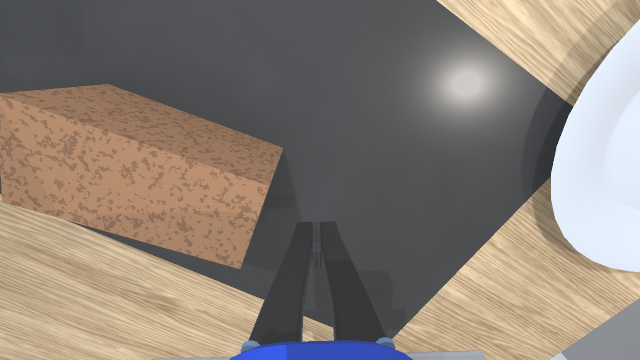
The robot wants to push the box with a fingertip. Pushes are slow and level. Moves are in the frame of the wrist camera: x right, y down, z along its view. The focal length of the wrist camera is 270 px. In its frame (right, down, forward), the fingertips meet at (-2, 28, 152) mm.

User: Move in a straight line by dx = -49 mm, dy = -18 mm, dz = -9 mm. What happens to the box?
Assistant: It slides along with almost no turn.

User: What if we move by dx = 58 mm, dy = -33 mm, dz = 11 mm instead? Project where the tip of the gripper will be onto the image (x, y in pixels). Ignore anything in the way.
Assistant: (413, 172)
